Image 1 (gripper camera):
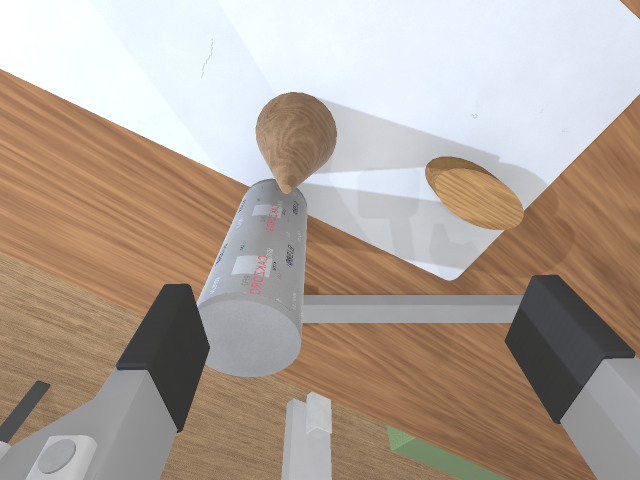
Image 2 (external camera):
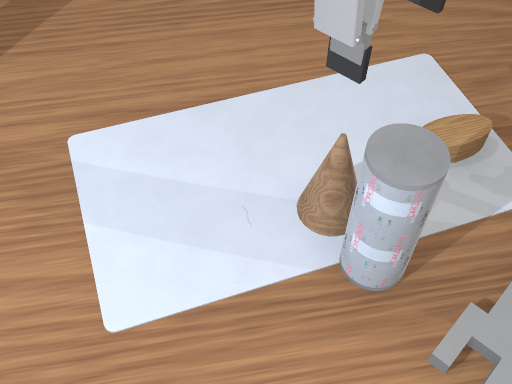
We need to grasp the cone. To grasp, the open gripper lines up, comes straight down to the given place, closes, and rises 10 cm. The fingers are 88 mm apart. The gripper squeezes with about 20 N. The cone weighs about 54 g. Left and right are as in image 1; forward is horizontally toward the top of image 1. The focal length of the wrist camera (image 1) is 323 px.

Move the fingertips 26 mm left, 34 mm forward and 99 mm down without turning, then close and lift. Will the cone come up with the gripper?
No

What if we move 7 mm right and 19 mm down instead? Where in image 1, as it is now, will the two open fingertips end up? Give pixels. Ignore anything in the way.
(238, 274) and (505, 268)

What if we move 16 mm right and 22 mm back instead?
(266, 367) and (543, 360)

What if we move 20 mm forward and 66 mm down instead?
(239, 166) and (449, 161)

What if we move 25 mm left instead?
(112, 318) and (426, 311)

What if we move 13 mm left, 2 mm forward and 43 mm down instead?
(199, 232) and (425, 227)

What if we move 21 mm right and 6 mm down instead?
(279, 302) and (575, 294)

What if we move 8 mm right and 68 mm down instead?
(263, 207) and (455, 202)
